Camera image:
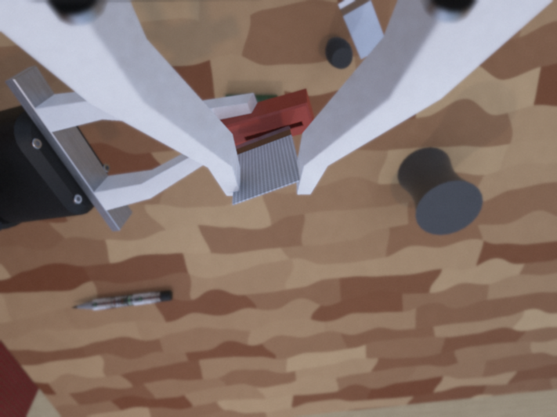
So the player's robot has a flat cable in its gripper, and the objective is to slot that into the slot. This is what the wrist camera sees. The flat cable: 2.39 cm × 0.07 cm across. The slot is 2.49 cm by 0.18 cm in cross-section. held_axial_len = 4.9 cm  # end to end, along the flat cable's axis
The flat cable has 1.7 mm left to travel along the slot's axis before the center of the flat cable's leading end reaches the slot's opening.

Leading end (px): (262,136)
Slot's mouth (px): (273,131)
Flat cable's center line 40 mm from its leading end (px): (266,179)
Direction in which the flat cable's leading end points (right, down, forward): [-0.07, -0.51, 0.86]
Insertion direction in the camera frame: [0.03, -0.61, 0.79]
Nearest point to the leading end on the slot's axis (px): (273,133)
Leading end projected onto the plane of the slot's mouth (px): (262,134)
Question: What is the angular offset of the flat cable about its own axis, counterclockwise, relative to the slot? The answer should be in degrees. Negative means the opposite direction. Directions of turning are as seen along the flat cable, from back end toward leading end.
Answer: 3
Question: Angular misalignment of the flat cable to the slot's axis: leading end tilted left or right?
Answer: Left
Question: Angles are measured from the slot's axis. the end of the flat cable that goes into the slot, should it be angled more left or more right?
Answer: right
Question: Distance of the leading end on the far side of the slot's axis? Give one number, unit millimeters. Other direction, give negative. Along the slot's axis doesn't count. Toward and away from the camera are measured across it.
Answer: 2
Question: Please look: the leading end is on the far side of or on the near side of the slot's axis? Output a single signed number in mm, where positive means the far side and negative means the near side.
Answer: 2
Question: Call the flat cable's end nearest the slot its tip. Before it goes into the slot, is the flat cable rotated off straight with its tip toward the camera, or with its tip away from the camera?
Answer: It's rotated with its tip away from the camera.
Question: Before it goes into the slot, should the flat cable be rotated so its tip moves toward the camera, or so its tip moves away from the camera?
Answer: It should be rotated so its tip moves toward the camera.
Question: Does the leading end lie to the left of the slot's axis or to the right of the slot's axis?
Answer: Left
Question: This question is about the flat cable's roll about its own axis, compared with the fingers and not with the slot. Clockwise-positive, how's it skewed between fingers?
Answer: -20°
